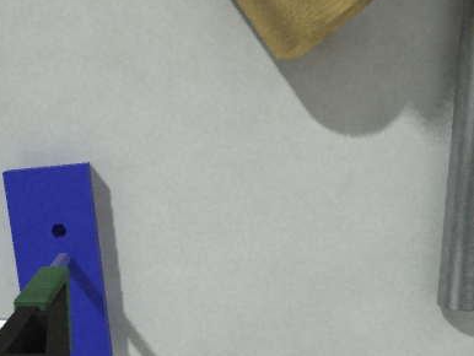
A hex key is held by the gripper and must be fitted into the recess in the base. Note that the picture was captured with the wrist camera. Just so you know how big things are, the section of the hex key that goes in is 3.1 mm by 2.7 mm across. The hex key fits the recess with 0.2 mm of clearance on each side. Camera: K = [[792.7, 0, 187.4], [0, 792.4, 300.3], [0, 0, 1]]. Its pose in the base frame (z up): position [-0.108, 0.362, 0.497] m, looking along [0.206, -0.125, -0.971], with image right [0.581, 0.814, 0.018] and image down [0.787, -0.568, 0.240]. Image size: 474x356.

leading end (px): (63, 258)
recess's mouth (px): (58, 231)
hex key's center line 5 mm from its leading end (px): (60, 263)
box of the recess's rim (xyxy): [51, 223, 66, 238]
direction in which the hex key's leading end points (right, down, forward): [-0.02, -0.24, 0.97]
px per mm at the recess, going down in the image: 4.6
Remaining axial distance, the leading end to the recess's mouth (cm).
Unclear from nearly end-on: roughly 0.00 to 1.00 cm. A side view would settle it.
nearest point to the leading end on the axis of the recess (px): (57, 232)
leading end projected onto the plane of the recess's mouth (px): (64, 257)
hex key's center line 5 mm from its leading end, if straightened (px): (60, 263)
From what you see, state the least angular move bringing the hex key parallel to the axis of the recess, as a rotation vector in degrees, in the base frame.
[0, 0, 0]
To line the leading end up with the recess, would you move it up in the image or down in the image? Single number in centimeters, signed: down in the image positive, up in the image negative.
-0.58
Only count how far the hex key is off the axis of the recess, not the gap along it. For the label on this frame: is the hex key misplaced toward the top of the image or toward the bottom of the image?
Bottom
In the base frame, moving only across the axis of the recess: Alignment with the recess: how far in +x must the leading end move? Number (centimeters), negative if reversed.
-0.53
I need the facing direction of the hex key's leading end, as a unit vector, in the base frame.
[0.00, 0.00, -1.00]
